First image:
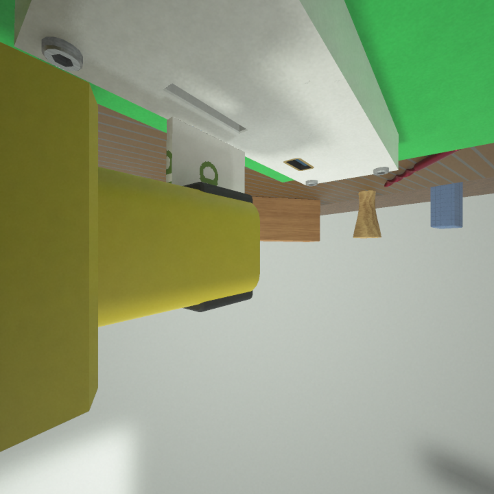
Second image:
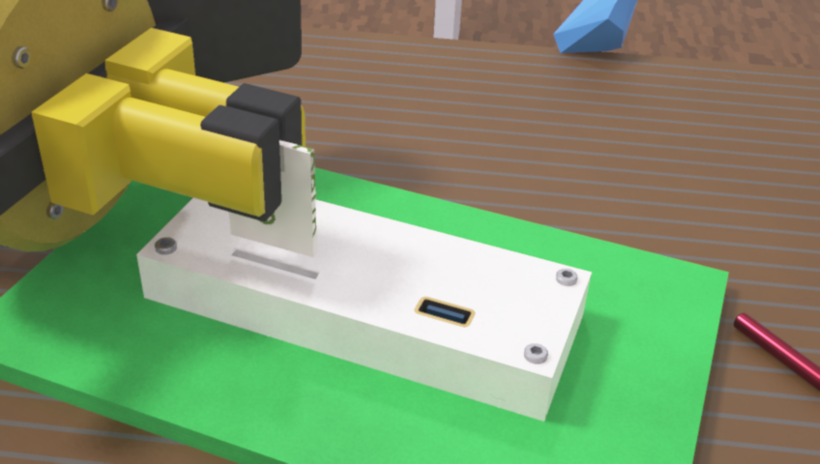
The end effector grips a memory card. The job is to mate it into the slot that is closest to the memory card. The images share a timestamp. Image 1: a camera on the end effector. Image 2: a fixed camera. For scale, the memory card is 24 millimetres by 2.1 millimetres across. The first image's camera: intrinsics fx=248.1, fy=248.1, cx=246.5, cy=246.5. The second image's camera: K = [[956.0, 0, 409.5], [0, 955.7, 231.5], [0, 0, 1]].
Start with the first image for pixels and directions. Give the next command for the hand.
It's lined up and straight, so push it straight in.
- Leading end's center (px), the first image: (211, 137)
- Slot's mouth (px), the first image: (211, 112)
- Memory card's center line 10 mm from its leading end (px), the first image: (210, 177)
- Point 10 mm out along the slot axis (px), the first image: (211, 152)
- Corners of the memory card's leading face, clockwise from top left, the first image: (166, 118), (172, 115), (244, 151), (239, 153)
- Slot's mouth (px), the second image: (274, 263)
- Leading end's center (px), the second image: (273, 244)
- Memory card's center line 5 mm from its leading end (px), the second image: (272, 228)
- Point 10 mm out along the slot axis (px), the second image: (272, 233)
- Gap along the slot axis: 6.3 mm
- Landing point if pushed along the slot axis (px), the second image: (274, 262)
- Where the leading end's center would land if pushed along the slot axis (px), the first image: (211, 112)
